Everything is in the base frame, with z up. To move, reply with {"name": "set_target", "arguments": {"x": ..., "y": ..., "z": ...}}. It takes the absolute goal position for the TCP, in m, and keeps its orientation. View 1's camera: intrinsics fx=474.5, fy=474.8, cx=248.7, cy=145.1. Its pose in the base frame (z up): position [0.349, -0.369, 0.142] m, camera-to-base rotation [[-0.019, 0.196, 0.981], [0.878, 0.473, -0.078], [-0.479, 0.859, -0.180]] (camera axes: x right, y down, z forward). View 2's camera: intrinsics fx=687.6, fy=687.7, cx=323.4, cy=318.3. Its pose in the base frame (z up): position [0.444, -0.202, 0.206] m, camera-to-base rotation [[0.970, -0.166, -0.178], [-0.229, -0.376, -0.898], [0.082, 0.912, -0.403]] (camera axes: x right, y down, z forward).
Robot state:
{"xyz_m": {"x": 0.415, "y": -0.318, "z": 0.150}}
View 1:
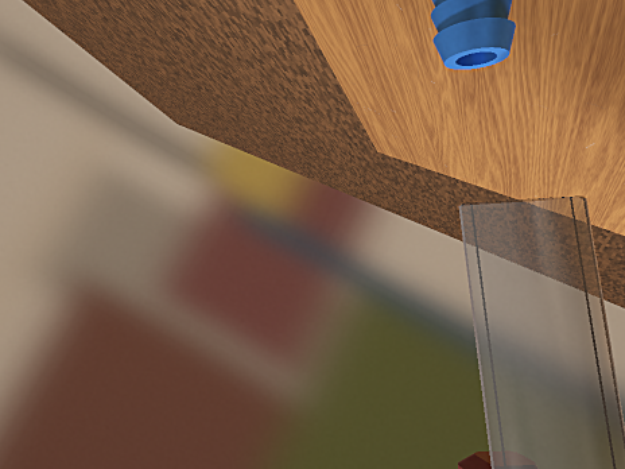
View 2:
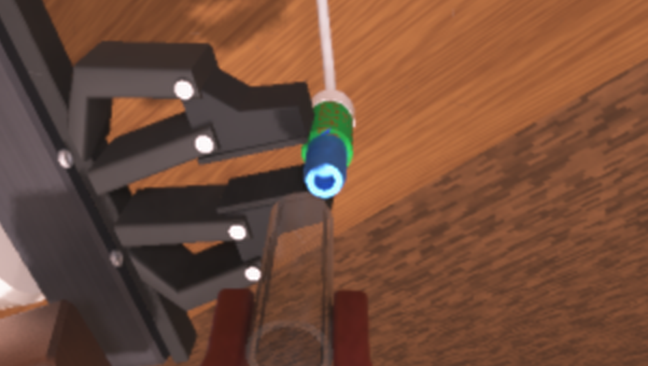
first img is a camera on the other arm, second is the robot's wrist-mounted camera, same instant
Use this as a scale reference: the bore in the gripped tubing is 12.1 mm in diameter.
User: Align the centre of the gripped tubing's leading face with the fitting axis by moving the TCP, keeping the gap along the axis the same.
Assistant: {"name": "set_target", "arguments": {"x": 0.419, "y": -0.319, "z": 0.151}}
